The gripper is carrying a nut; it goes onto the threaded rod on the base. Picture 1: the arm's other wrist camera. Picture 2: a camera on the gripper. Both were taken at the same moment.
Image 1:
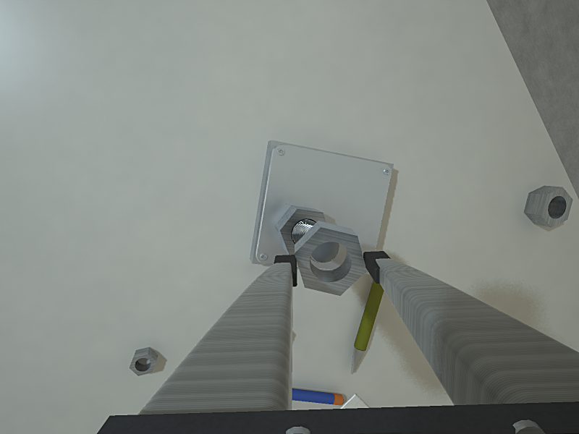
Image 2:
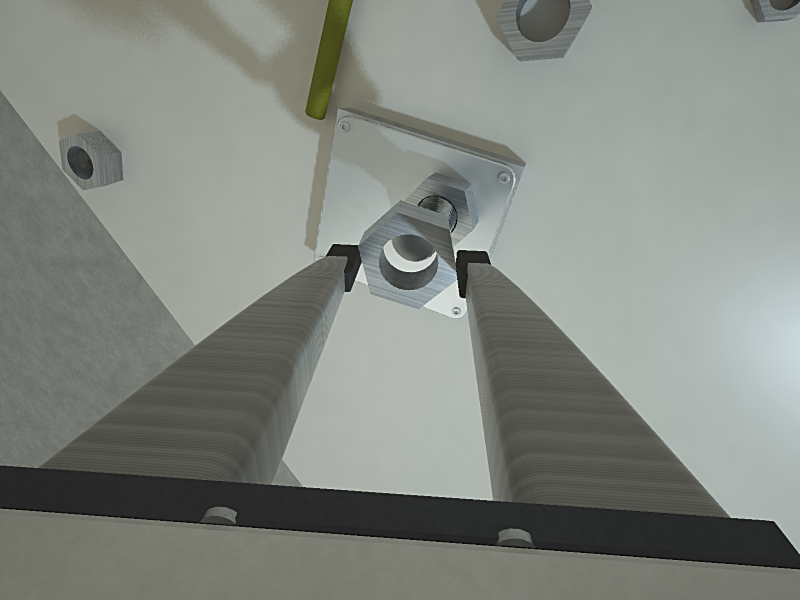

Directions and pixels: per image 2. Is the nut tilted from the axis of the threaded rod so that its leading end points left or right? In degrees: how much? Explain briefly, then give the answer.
Leading end at (410, 247)
10 mm back along its center line: (409, 256)
If it were straight, that would be at (402, 255)
The difference has a component of 6.8 px right
At about 2.63 px/mm, that's 6.8 / 2.63 = 2.6 mm
Its rear end leans asin(2.6 / 10) = 15° that way, so its leading end points left
Final answer: 15° left
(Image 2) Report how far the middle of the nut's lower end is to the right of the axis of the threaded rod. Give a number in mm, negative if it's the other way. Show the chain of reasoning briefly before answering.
Leading end at (410, 247), threaded rod at (413, 239)
Gap along the axis ≈ 9.3 mm
Pushed straight on, it lands at (417, 240)
Its miss has a component of 4.2 px right
Scale that way ≈ 2.4 px/mm
Offset = 4.2 / 2.4 = 1.8 mm
Final answer: 1.8
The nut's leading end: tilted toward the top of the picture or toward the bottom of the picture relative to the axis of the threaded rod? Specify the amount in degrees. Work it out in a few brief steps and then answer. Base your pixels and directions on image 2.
Leading end at (410, 247)
10 mm back along its center line: (409, 256)
If it were straight, that would be at (402, 255)
The difference has a component of 0.4 px toward the bottom of the picture
At about 2.6 px/mm, that's 0.4 / 2.6 = 0.2 mm
Its rear end leans asin(0.2 / 10) = 1° that way, so its leading end points toward the top of the picture
Final answer: 1° up
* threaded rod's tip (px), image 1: (324, 247)
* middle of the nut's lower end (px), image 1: (327, 252)
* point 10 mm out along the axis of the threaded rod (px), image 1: (330, 252)
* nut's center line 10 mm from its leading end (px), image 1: (329, 257)
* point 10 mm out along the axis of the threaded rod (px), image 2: (405, 247)
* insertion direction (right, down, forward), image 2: [0.32, -0.40, 0.86]
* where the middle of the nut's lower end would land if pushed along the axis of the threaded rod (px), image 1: (321, 248)
